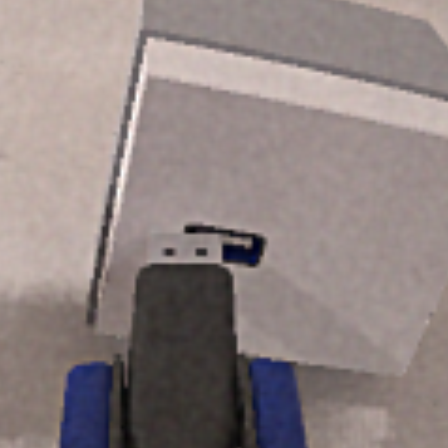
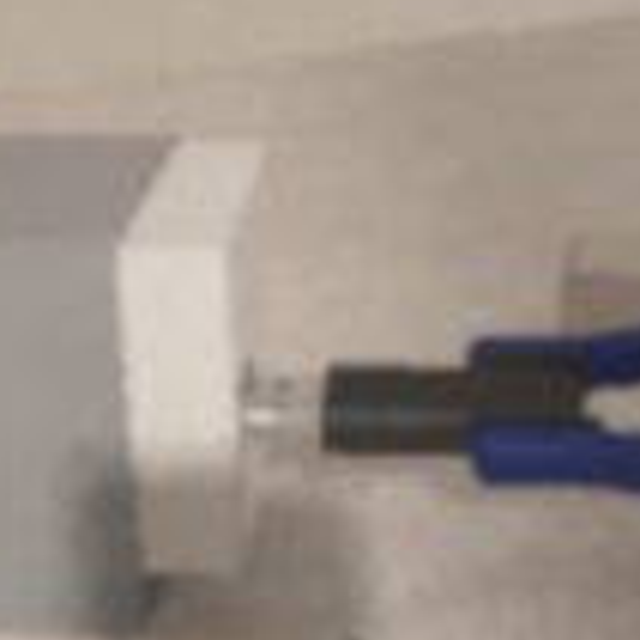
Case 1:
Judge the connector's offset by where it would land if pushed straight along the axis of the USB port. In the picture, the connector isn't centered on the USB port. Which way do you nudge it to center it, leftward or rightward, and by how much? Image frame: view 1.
Rightward, 6.2 mm
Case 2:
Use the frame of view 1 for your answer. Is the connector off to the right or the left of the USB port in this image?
The left
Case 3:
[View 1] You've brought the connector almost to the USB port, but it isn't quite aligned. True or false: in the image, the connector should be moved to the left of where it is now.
False
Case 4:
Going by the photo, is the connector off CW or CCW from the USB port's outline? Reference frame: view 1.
It's off 12° CCW.
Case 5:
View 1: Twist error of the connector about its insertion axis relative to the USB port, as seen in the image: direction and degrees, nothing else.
counterclockwise 12°
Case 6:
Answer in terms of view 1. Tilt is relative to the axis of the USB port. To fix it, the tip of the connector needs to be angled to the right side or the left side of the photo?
It needs to be angled to the left side.
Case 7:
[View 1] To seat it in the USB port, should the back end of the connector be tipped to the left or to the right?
right
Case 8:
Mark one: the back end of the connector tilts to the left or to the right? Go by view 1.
left
